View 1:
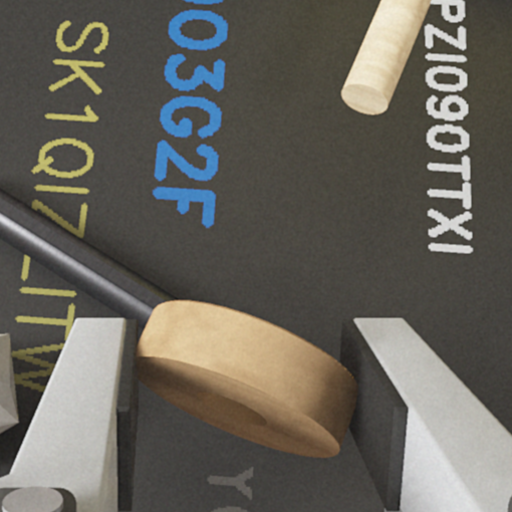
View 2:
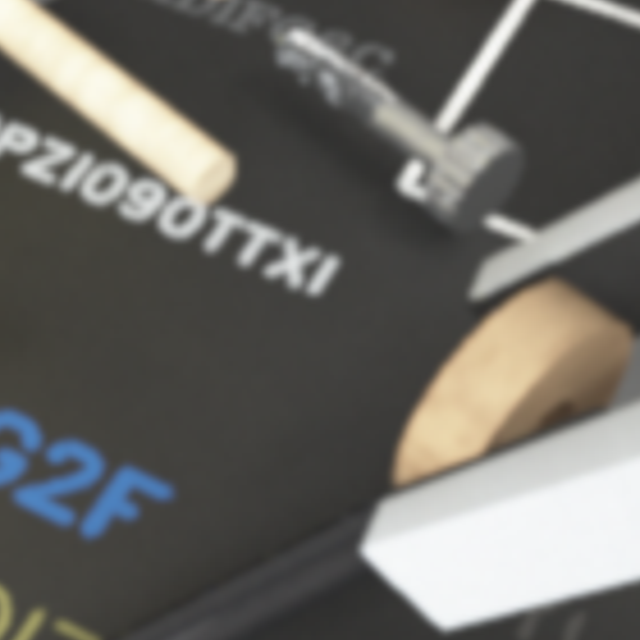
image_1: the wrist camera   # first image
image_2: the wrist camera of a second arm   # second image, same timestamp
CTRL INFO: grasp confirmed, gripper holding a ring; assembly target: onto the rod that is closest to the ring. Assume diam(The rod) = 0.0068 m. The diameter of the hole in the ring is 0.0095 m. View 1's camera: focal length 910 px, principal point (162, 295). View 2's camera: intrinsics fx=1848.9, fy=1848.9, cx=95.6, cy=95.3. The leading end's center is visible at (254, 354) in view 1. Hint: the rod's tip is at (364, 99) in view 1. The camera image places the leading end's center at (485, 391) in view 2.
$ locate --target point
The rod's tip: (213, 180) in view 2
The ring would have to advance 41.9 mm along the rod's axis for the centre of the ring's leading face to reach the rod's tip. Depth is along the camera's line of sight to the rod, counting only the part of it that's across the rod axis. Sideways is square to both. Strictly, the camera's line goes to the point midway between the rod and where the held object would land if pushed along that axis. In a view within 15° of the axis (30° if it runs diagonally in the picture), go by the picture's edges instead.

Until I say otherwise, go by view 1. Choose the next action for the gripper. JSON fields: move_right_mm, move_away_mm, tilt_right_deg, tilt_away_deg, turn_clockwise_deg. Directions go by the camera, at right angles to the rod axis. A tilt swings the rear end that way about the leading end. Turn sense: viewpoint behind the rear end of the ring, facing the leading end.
{"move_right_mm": 0.2, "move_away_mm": 0.6, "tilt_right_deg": 0, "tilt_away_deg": 0, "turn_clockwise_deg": 0}
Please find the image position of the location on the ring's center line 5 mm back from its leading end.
(240, 388)
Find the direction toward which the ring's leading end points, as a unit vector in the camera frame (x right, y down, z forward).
[0.40, -0.86, 0.31]
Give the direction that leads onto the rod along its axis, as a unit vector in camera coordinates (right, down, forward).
[0.41, -0.86, 0.30]
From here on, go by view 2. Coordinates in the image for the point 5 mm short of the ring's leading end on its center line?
(522, 420)
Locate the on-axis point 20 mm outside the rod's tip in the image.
(335, 276)
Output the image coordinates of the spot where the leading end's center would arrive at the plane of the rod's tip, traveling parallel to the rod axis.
(212, 176)
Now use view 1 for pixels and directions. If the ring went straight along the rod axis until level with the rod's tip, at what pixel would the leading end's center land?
(364, 96)
